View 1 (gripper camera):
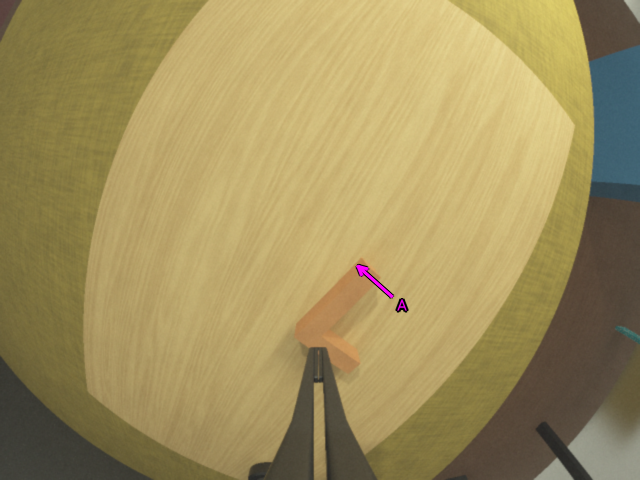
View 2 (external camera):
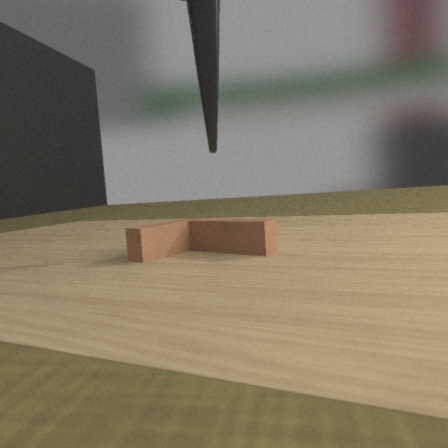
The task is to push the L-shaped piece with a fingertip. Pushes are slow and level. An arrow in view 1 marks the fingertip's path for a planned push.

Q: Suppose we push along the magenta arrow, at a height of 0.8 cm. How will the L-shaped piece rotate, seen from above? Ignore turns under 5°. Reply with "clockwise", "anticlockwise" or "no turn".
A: anticlockwise

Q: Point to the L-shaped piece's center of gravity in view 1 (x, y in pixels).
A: (334, 320)
